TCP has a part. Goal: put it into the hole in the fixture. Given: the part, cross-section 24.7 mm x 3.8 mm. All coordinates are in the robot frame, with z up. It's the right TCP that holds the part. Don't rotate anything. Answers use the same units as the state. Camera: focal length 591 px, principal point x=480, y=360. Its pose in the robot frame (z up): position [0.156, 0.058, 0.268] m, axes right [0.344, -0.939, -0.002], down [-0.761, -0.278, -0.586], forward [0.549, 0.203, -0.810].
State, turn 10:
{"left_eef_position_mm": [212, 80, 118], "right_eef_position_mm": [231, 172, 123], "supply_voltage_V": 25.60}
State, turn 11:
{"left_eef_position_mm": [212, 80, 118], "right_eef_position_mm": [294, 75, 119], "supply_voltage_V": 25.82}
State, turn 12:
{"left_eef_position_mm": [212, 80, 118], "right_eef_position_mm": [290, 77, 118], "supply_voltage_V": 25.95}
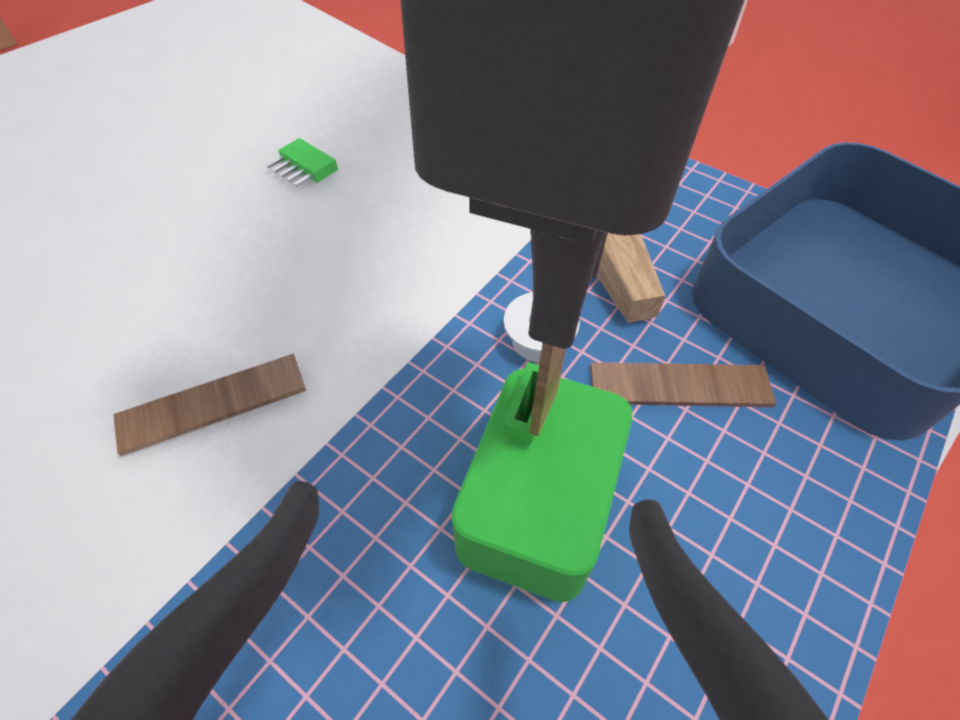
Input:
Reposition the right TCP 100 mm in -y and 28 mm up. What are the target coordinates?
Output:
[290, -23, 146]
